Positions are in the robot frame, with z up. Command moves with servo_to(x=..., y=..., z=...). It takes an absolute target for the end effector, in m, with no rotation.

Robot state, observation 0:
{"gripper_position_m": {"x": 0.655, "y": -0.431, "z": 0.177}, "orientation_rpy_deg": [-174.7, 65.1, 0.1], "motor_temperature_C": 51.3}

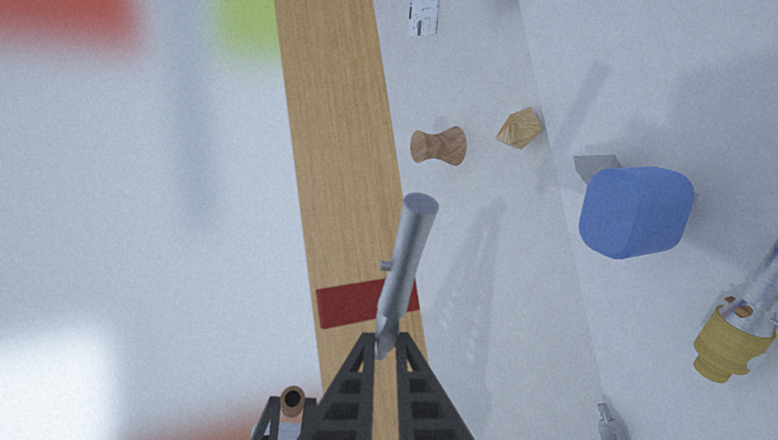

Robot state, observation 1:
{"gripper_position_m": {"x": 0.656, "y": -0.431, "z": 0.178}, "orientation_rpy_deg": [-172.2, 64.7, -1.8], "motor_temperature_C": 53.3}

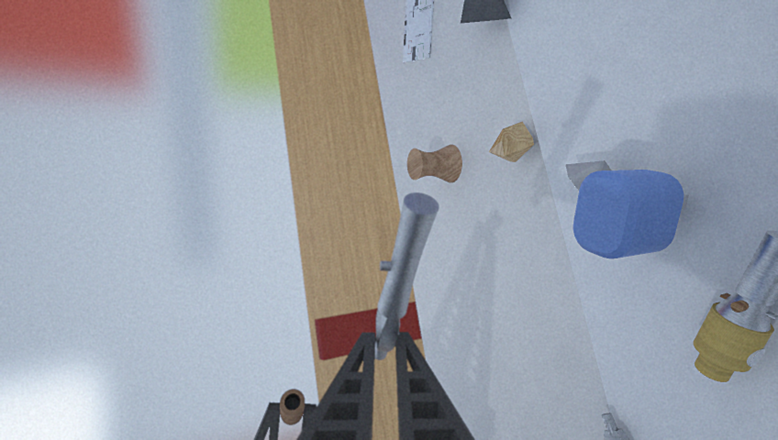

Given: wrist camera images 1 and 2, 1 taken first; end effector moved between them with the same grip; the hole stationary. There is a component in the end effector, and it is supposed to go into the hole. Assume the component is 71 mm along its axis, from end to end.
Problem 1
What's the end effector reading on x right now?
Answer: 0.656 m
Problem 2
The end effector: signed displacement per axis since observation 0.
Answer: {"x": 0.001, "y": 0.000, "z": 0.001}
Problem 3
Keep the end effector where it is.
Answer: servo_to(x=0.656, y=-0.431, z=0.178)
